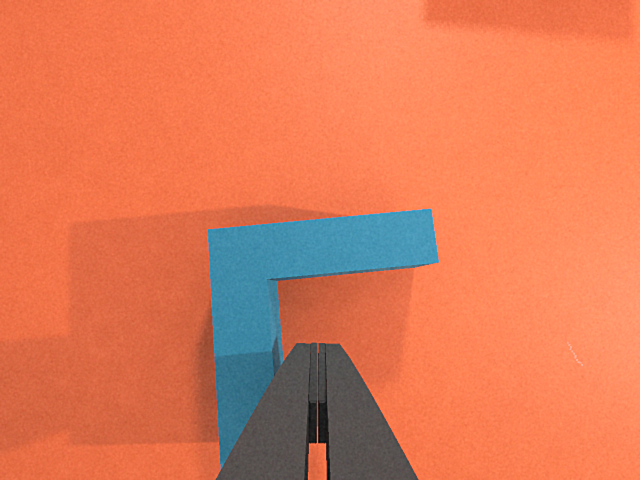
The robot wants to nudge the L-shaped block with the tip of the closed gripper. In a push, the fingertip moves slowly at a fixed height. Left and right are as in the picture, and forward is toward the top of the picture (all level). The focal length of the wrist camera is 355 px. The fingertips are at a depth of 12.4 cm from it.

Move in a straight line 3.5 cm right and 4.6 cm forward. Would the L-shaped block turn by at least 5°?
Yes
